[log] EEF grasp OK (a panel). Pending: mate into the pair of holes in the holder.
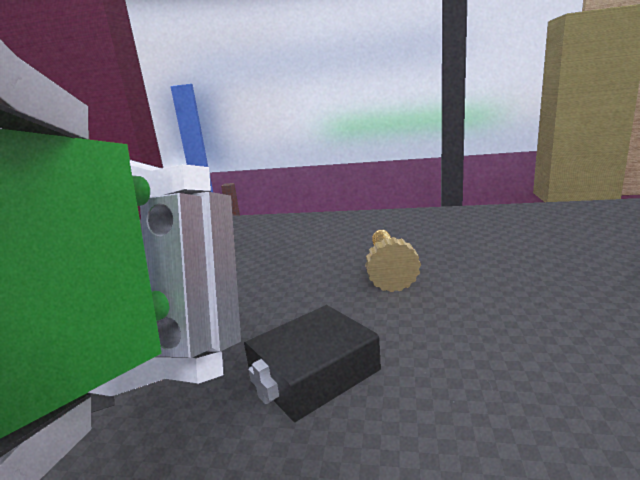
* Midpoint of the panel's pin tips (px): (149, 248)
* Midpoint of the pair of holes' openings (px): (163, 276)
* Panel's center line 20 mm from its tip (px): (87, 259)
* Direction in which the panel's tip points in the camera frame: [0.36, -0.12, 0.93]
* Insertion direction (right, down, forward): [0.32, -0.01, 0.95]
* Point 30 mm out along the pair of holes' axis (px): (69, 289)
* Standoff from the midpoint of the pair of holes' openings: 2.3 mm
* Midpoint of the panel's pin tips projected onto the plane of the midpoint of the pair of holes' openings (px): (155, 247)
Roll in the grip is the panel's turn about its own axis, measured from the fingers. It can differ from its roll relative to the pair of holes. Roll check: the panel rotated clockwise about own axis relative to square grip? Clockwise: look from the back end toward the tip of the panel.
No
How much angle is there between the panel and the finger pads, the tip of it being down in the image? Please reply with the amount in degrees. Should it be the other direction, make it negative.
-6.4
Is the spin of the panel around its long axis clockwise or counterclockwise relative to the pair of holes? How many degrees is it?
1.2 degrees counterclockwise
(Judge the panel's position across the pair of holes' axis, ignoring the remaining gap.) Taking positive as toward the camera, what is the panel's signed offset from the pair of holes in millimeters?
-2.0 mm
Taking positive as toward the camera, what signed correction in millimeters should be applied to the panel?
+2.0 mm
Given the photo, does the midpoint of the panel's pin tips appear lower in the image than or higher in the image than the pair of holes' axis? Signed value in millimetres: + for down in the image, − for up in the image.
-8.5
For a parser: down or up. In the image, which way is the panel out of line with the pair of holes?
up
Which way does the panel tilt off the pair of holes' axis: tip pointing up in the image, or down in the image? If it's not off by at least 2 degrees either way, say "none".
Up
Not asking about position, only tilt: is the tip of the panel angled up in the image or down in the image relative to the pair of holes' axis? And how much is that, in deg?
6.2 degrees up
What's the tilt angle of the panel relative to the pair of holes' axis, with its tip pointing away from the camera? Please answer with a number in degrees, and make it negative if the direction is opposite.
-3.2
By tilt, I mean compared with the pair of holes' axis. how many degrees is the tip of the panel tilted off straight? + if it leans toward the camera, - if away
+3.2°
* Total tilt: 6.9 degrees
